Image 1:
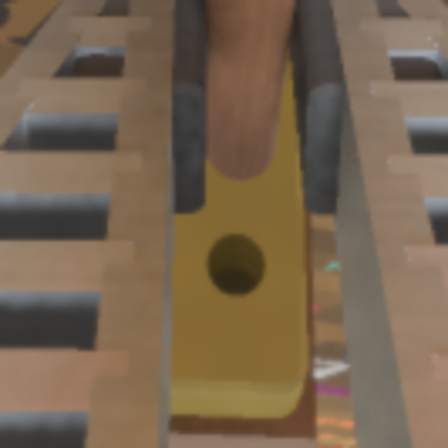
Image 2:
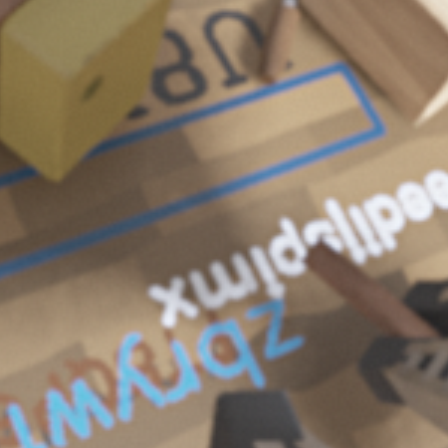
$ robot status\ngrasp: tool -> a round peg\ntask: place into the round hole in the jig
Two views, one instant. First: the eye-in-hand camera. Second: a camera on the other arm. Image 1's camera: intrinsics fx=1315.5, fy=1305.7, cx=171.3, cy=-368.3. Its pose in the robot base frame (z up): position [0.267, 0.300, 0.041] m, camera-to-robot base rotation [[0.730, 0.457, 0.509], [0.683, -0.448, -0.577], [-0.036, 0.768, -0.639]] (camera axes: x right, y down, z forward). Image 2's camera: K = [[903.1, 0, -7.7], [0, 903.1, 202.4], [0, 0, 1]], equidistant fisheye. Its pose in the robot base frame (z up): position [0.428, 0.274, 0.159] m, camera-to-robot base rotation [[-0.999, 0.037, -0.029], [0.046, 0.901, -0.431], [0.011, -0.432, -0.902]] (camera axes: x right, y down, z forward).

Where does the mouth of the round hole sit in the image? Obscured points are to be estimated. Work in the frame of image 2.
(91, 89)
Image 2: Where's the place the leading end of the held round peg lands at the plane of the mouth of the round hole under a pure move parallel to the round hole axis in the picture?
(96, 78)
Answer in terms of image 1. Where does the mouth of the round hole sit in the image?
(236, 264)
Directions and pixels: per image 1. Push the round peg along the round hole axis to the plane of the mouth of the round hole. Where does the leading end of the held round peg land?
(228, 292)
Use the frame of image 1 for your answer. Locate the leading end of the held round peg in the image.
(239, 143)
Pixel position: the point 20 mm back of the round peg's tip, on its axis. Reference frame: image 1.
(245, 64)
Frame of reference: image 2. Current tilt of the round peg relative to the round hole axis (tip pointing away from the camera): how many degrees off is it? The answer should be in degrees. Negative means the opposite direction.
0
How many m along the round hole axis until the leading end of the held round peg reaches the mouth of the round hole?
0.058 m
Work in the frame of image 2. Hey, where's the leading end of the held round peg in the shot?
(309, 248)
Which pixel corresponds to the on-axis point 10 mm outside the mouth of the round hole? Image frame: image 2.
(126, 116)
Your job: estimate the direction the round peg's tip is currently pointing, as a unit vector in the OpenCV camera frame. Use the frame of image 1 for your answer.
[0.02, 0.64, 0.77]
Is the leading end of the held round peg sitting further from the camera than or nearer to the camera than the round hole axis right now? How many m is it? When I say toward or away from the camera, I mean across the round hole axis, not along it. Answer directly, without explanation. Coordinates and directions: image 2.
0.003 m nearer
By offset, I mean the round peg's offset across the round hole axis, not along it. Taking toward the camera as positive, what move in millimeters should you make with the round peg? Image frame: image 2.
-3 mm
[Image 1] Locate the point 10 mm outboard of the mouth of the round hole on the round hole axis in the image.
(237, 243)
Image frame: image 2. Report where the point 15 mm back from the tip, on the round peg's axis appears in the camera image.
(365, 294)
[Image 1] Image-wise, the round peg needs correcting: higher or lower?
Higher
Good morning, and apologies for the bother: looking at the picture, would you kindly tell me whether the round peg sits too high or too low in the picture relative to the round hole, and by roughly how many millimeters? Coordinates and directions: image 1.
Too low, by 3 mm
